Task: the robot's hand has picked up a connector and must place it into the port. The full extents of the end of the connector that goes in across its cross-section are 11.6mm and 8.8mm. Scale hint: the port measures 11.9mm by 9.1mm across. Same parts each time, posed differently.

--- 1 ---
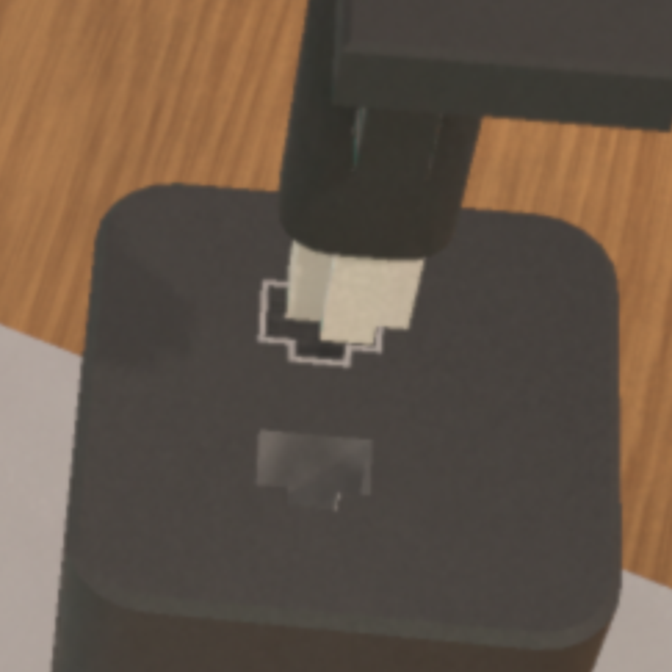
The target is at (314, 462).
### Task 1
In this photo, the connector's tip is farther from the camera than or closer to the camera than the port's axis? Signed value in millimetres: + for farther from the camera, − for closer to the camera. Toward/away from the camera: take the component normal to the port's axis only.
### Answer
0.0

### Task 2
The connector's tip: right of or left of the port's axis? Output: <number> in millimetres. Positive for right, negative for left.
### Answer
0.0

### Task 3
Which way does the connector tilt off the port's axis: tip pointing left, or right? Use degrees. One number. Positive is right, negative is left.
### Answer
0

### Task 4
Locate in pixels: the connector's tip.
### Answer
(347, 297)

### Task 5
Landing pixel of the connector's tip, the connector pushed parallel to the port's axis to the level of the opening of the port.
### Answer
(314, 462)

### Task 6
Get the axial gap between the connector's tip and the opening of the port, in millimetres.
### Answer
29.8

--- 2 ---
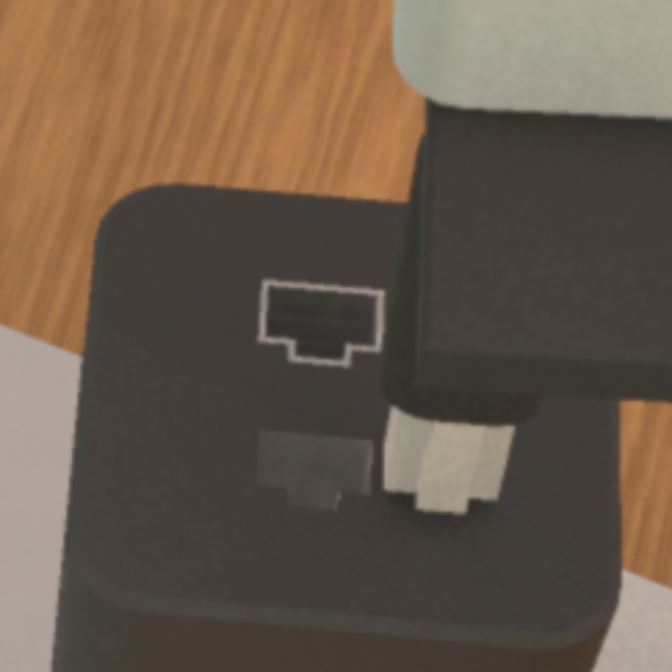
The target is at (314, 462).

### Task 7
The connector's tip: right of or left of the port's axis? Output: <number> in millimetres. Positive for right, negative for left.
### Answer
+12.9

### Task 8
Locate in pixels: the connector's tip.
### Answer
(440, 472)

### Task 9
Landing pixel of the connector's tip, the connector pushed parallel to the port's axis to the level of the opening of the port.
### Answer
(439, 475)

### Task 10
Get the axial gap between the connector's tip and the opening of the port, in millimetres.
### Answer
0.6

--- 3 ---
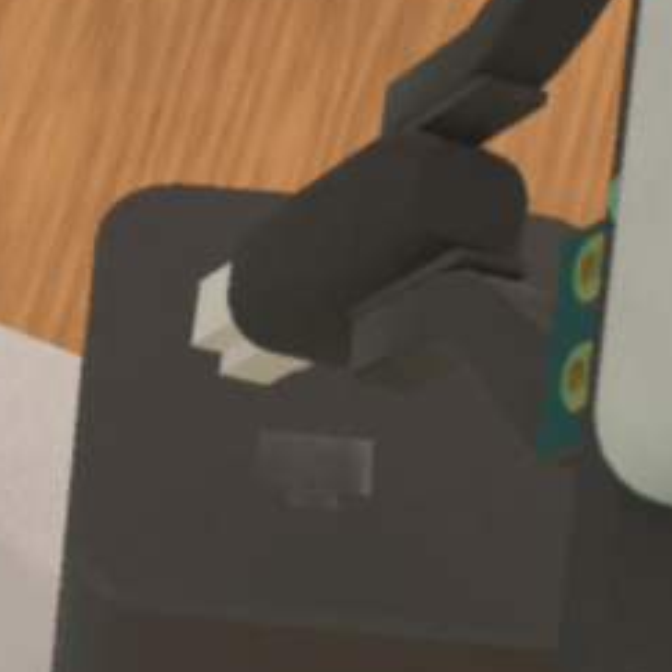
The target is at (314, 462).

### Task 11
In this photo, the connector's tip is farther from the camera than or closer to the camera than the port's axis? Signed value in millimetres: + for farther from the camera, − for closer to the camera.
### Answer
+0.2

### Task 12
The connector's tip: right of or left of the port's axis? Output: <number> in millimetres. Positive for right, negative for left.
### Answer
-8.9

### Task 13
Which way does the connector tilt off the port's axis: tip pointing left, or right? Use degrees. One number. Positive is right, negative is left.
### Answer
-20

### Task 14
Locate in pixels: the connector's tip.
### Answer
(249, 326)

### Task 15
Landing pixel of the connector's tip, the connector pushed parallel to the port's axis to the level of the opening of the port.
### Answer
(230, 446)

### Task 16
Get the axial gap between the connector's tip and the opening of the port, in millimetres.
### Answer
21.9

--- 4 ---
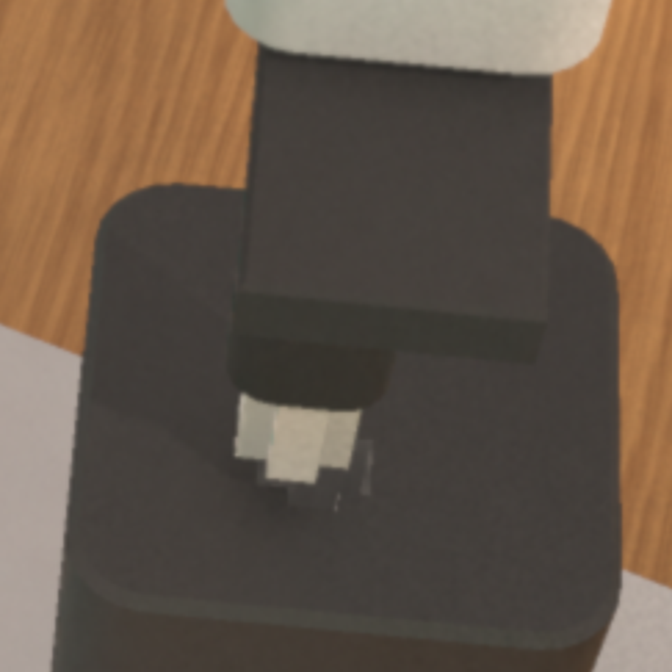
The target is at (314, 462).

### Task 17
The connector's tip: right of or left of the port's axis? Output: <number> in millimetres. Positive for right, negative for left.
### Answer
-2.6

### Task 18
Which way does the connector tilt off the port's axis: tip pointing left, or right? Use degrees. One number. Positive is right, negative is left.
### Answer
0

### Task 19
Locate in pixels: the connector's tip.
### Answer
(293, 437)

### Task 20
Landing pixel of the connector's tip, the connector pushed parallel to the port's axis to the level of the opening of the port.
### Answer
(288, 460)

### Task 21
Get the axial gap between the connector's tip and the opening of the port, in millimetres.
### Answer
4.6

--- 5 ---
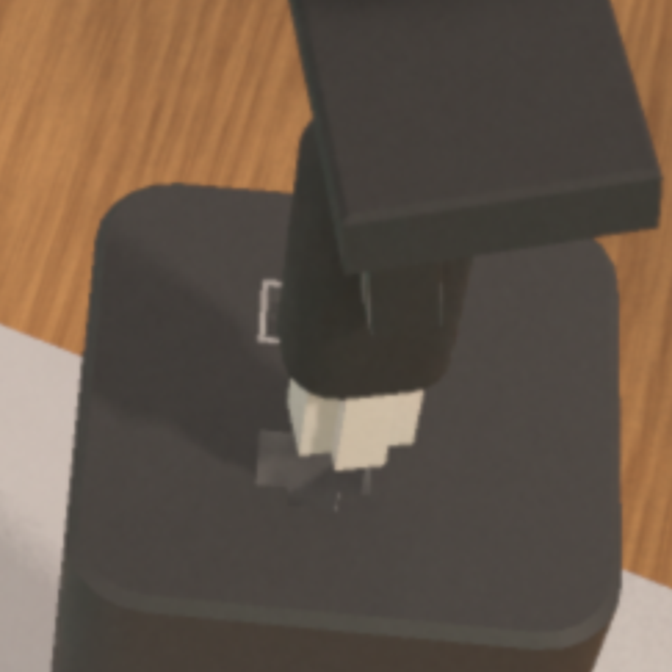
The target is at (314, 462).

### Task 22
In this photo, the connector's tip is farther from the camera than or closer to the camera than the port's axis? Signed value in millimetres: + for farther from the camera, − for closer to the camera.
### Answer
-1.3

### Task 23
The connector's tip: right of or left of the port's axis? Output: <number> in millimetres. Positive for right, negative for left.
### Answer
+2.7

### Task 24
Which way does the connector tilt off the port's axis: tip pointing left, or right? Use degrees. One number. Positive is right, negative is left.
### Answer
+1

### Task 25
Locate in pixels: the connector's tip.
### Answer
(349, 423)

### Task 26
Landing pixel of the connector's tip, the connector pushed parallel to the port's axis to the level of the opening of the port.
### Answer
(337, 477)

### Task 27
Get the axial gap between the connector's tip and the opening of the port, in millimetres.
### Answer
10.4
